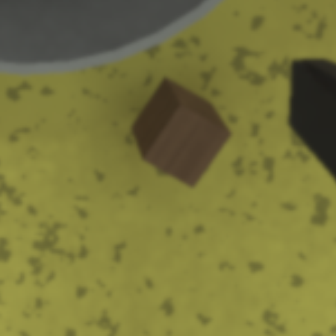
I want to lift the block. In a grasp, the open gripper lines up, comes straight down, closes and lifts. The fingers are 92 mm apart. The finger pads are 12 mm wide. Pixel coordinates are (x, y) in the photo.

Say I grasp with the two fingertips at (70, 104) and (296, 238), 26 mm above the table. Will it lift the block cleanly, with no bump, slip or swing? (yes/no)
no
